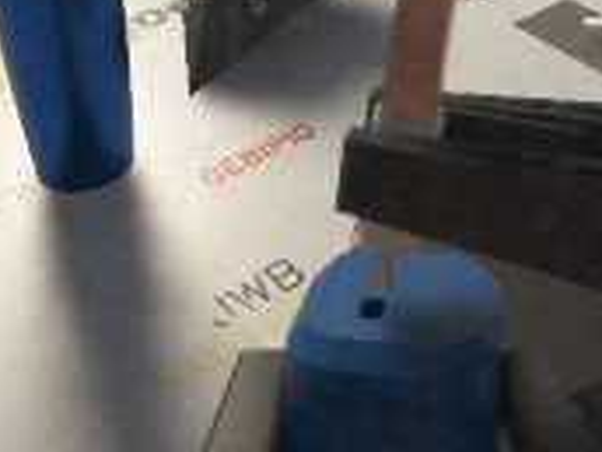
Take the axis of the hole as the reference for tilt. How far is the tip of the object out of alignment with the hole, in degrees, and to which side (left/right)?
8 degrees, left
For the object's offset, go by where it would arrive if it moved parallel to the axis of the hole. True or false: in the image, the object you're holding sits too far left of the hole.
False
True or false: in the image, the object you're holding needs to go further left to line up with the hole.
True
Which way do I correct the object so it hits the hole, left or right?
left
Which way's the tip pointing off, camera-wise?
Toward the camera.
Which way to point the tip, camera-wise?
Away from the camera.
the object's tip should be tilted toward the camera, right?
no
